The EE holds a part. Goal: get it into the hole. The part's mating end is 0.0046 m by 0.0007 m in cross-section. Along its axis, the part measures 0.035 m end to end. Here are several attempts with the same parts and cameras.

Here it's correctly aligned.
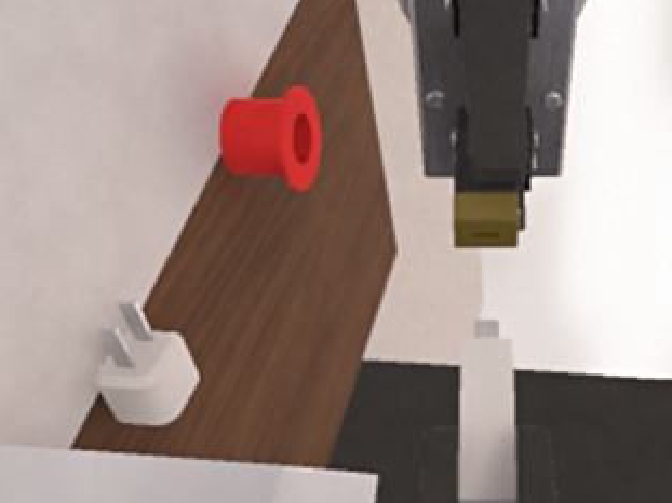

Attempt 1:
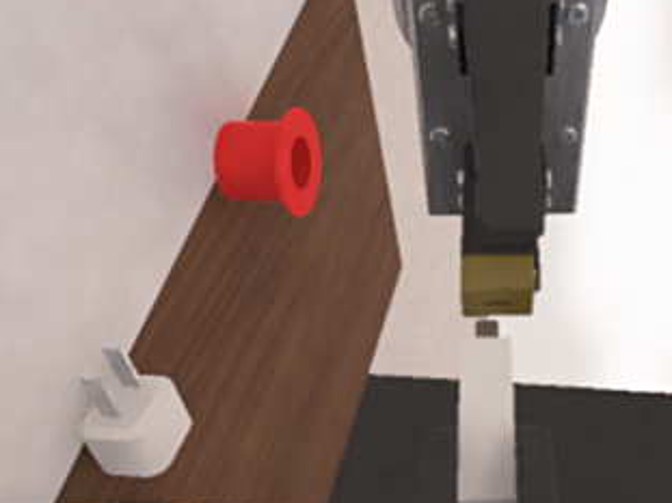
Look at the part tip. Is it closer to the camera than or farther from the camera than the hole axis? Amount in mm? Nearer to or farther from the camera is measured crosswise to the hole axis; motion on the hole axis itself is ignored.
Farther, 5 mm

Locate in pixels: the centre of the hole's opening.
(497, 303)

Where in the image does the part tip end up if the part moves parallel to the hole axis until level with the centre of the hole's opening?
(486, 320)

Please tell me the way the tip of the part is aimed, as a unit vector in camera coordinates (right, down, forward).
[-0.03, -0.81, 0.59]

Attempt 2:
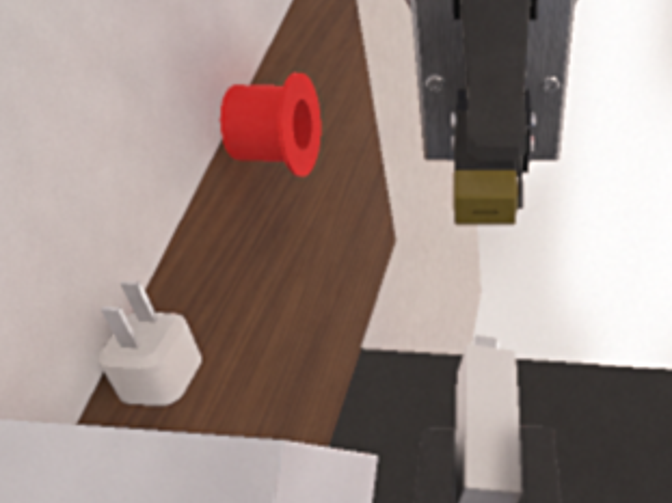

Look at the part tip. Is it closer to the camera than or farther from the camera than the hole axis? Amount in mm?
Farther, 5 mm

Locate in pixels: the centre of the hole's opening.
(485, 212)

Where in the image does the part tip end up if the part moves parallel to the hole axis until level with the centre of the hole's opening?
(485, 226)

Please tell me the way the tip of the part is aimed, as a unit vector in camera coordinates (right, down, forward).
[-0.04, -0.67, 0.74]
